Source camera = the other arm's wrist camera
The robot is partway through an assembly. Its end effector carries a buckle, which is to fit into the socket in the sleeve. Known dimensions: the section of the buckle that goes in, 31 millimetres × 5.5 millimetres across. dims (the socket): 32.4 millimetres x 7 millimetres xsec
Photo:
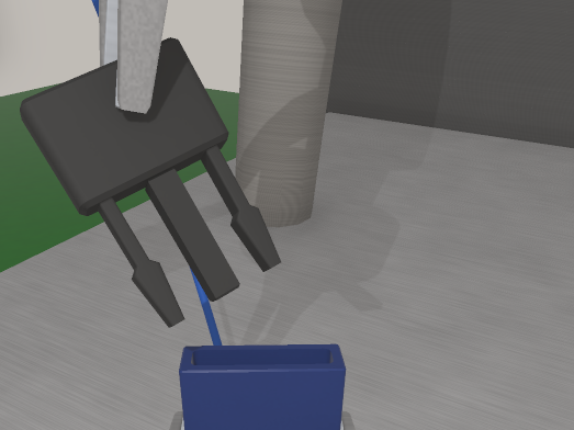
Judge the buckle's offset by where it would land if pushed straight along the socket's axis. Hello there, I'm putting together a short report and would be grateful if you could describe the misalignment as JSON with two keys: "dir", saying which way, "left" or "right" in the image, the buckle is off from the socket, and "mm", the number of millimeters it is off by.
{"dir": "left", "mm": 7.8}

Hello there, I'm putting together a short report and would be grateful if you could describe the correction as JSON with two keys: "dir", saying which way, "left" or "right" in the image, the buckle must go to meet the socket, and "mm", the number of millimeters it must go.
{"dir": "right", "mm": 7.8}

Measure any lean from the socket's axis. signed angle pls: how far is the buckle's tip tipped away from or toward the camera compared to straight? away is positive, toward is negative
-21°

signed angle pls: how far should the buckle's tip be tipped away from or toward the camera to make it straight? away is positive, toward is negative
+21°

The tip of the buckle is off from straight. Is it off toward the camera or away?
toward

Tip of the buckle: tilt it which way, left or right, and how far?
29° to the left
